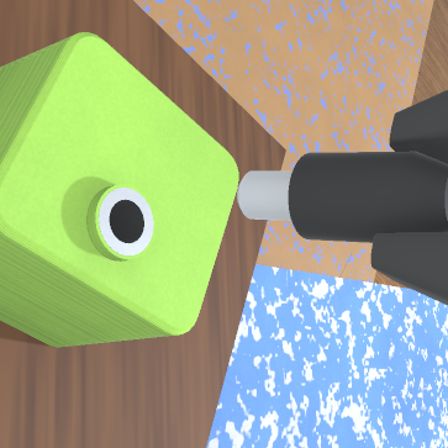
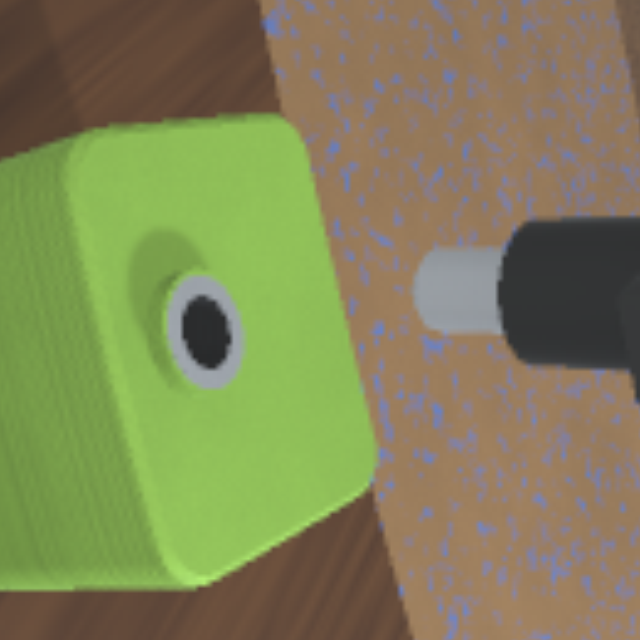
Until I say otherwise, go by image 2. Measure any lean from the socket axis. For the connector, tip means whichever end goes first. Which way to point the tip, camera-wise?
Toward the camera.
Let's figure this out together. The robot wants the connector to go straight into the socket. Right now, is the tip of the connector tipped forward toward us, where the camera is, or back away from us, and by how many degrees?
Back away from us, 5.9 degrees.
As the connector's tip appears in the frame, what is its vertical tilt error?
Tip tilted up
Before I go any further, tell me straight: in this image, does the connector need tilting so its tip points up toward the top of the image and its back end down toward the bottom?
No
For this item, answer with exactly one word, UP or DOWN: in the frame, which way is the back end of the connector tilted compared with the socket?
DOWN
